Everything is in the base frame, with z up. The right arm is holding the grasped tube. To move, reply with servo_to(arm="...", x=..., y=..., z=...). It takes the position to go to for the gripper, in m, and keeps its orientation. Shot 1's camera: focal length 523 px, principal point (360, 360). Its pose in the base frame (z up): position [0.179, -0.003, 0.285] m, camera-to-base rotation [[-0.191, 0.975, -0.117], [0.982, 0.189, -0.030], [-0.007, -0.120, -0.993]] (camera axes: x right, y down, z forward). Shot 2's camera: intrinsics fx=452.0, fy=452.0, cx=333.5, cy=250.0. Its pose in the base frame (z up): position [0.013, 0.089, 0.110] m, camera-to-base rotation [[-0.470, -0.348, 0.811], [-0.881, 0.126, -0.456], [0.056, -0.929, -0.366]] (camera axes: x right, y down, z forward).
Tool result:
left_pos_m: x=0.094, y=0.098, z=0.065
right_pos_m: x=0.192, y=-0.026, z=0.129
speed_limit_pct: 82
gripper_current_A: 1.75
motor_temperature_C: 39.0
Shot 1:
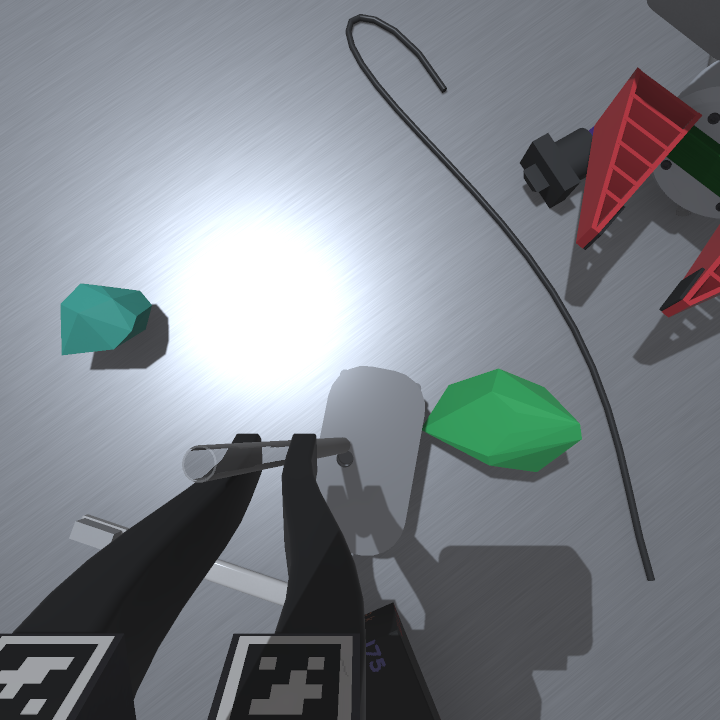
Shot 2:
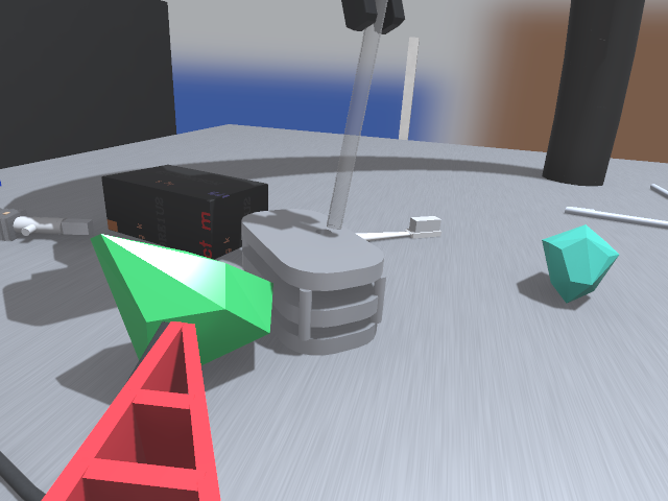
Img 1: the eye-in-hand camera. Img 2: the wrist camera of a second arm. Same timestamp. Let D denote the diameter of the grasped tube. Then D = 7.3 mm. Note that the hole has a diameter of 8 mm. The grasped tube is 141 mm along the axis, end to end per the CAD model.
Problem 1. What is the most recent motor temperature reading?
39.0 C
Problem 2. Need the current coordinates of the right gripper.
x=0.192, y=-0.026, z=0.129
